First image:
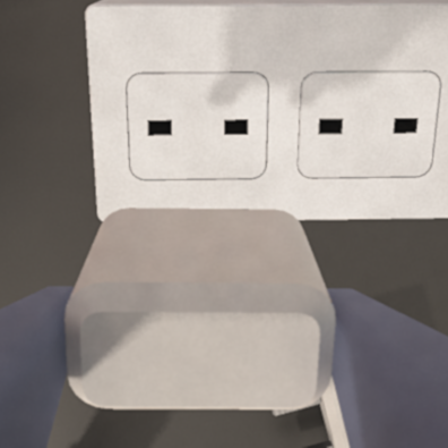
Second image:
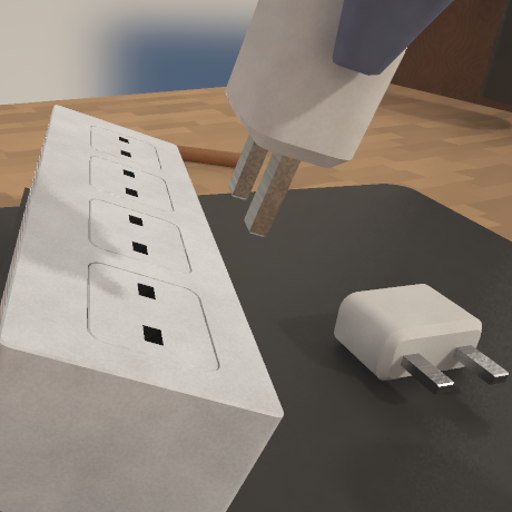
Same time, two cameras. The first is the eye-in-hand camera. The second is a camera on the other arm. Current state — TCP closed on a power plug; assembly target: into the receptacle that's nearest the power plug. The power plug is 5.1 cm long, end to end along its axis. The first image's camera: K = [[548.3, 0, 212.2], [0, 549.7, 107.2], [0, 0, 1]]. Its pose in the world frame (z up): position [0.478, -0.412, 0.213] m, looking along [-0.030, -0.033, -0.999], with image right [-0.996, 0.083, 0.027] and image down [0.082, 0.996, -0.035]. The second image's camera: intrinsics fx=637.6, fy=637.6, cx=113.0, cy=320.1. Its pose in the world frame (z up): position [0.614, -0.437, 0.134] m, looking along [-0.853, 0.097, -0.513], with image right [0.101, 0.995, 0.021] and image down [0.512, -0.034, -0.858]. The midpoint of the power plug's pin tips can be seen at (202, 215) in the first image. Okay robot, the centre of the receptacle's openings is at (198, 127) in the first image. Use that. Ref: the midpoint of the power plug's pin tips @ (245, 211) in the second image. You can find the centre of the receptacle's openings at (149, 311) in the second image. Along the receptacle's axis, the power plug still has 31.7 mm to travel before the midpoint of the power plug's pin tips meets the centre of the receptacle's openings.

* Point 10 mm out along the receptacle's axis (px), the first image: (198, 138)
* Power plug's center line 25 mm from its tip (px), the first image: (201, 269)
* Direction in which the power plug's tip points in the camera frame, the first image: [-0.01, -0.23, 0.97]
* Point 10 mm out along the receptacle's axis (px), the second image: (163, 277)
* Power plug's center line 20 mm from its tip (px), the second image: (280, 127)
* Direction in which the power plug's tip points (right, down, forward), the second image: [-0.28, 0.82, 0.50]
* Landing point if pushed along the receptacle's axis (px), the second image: (193, 322)
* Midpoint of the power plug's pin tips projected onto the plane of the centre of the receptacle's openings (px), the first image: (201, 166)
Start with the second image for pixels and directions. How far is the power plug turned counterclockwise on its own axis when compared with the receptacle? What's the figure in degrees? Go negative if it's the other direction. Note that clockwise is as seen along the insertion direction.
-1
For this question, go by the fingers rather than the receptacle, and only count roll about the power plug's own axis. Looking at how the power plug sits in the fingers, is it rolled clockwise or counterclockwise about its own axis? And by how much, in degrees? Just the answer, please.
0°
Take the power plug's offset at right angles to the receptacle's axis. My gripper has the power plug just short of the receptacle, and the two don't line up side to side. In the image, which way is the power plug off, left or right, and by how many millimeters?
Right, 11.1 mm
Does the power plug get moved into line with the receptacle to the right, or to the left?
left
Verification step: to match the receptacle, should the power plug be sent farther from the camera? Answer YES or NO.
NO
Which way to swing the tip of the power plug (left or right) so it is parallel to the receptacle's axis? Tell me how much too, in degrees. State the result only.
2° left
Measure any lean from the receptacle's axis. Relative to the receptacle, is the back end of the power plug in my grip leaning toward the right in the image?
No
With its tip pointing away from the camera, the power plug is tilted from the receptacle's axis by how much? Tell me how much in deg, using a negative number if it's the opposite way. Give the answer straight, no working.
2
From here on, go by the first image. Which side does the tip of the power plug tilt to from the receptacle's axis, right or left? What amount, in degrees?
1° right
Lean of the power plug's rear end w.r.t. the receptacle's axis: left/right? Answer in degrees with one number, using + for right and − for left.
-1
